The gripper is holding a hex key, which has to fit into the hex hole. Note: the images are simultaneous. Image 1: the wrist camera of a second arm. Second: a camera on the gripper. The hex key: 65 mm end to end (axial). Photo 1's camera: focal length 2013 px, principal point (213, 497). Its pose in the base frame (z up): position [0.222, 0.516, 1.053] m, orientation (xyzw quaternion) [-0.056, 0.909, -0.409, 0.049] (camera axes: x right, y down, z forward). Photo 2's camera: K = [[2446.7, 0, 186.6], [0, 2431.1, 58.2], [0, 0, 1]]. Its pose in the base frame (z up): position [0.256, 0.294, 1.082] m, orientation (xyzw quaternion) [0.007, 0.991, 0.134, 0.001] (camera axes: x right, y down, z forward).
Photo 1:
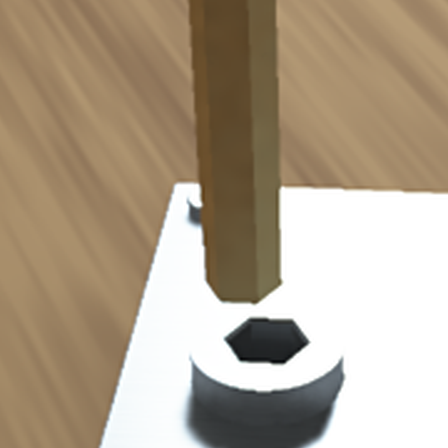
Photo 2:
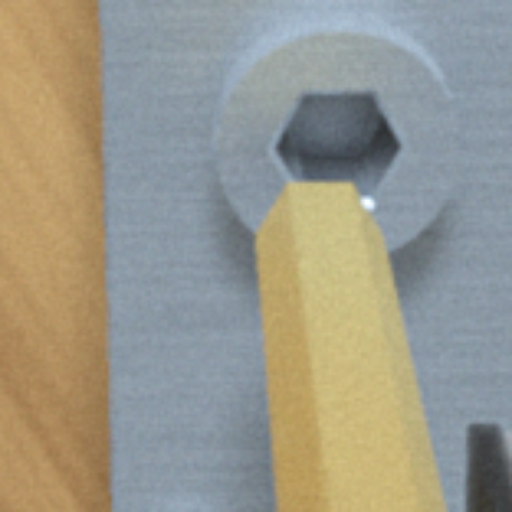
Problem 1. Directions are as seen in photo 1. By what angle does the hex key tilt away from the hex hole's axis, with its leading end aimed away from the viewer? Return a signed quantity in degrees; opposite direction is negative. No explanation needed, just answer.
0

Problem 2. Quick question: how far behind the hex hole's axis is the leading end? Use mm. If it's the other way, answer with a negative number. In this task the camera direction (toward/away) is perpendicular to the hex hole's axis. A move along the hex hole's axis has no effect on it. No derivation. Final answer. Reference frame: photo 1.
-2.6

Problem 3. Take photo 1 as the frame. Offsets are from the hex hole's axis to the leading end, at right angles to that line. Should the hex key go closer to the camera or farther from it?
Farther
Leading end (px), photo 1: (243, 287)
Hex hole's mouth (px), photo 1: (266, 340)
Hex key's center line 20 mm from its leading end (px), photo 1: (236, 118)
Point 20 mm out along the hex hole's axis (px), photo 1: (261, 181)
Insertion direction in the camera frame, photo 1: [0.04, 0.75, 0.66]
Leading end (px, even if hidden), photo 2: (318, 231)
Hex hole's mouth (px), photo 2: (338, 148)
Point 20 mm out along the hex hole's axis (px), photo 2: (358, 248)
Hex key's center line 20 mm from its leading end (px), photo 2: (336, 347)
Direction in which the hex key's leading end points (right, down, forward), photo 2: [0.00, -0.27, 0.96]
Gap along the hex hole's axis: 8.9 mm
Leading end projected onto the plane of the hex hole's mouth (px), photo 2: (311, 188)
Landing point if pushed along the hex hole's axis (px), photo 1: (246, 355)

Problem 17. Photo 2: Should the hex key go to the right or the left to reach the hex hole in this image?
The right

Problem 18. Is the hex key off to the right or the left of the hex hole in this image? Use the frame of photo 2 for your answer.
The left

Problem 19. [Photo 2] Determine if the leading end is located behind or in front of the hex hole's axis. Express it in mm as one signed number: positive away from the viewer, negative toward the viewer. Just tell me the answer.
2.5
